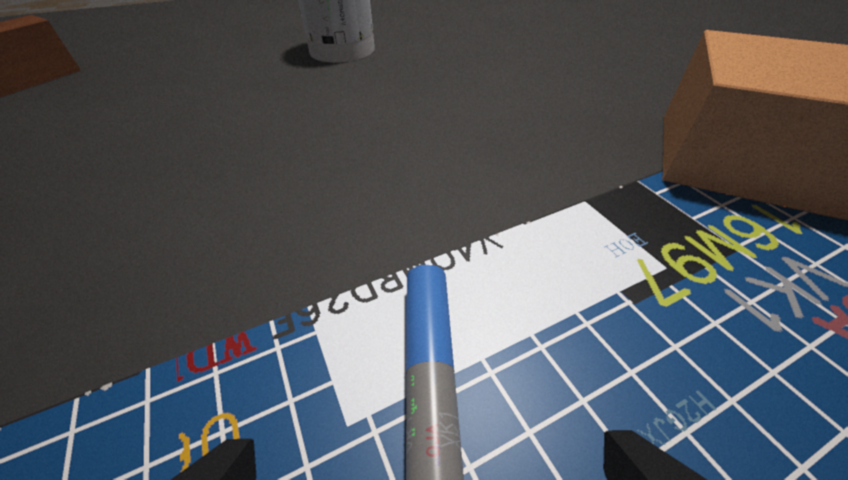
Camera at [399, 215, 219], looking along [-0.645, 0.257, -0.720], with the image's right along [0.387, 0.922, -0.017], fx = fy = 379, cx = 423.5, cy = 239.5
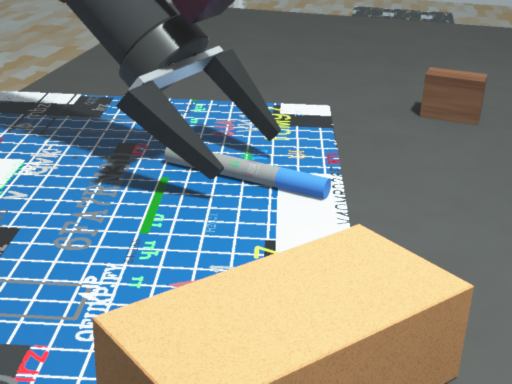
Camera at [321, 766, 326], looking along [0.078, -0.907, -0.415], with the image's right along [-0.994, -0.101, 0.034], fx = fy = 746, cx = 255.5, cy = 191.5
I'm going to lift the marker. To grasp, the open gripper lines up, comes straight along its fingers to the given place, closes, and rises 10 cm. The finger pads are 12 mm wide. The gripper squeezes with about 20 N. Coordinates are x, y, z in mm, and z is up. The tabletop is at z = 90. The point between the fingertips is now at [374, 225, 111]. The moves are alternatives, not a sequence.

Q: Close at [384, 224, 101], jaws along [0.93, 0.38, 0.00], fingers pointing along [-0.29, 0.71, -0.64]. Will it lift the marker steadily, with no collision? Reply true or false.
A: false

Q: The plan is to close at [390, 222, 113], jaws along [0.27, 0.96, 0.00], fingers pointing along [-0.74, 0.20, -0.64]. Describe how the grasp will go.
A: The fingers miss it, and close on air.

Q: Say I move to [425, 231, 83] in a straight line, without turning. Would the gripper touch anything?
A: Yes.

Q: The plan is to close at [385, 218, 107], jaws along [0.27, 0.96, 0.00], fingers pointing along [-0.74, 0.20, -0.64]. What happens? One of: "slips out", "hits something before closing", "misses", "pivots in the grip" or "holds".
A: slips out

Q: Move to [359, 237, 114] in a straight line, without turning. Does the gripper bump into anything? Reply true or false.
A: false

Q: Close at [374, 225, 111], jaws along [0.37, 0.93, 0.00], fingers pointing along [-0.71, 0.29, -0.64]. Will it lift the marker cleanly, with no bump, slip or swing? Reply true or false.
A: false

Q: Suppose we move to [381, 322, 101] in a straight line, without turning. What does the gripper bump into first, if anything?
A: The marker
